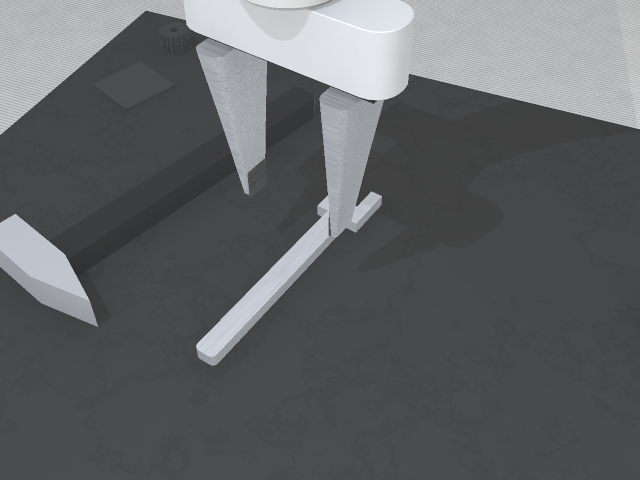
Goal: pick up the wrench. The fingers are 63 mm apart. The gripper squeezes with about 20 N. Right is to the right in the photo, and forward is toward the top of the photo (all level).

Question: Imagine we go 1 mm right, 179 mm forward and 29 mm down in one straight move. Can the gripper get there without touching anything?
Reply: Yes.
